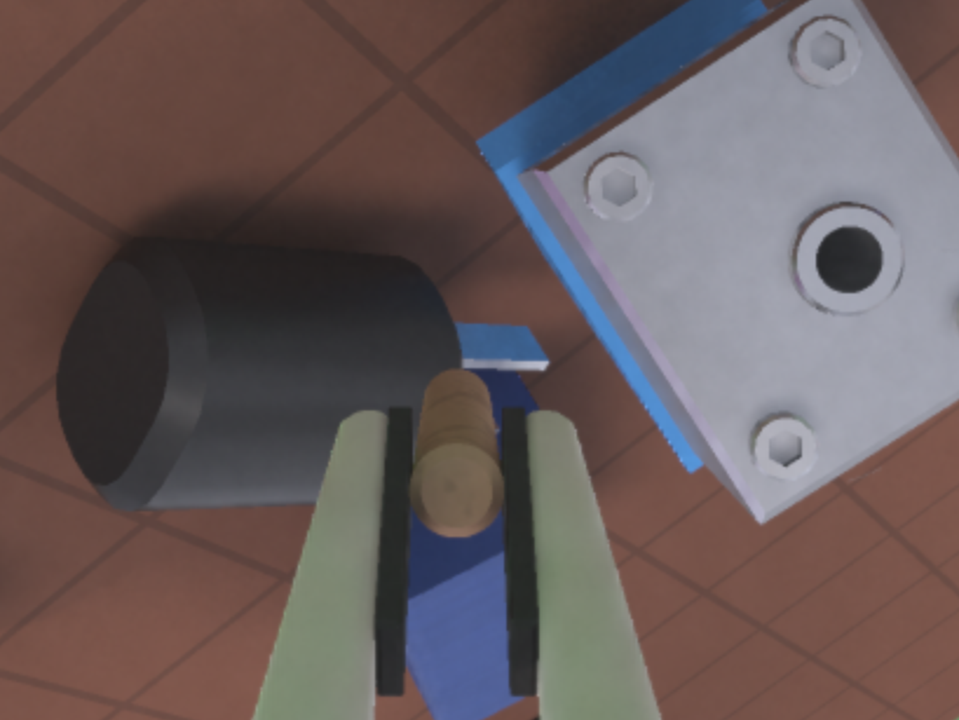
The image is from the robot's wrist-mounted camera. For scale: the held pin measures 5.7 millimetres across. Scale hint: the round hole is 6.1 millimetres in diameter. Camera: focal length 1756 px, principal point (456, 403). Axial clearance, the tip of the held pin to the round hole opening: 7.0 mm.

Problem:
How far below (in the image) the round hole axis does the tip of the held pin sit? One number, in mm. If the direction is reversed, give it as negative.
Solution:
12
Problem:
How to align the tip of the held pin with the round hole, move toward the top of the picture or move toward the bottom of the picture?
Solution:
up
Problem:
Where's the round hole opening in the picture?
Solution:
(849, 259)
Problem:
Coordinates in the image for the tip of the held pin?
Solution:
(456, 401)
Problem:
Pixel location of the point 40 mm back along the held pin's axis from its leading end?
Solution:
(456, 473)
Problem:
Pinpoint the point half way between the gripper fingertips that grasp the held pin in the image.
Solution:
(456, 438)
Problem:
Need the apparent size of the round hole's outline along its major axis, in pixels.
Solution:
69 px
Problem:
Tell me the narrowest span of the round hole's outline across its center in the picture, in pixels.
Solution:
66 px
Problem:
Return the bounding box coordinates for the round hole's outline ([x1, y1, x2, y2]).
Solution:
[815, 225, 882, 293]
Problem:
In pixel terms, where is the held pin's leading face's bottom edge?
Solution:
(456, 425)
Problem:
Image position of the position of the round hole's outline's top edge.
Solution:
(850, 225)
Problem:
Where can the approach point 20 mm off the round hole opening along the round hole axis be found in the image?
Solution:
(906, 268)
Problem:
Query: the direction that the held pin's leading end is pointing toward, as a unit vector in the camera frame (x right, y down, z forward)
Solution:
[0.00, -0.12, 0.99]
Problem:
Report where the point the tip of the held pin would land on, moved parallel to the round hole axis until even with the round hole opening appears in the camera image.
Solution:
(456, 392)
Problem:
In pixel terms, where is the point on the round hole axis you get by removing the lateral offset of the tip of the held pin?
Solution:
(867, 262)
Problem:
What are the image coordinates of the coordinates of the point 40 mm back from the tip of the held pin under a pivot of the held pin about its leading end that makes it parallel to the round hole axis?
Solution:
(456, 473)
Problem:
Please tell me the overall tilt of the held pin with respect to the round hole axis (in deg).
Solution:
0°
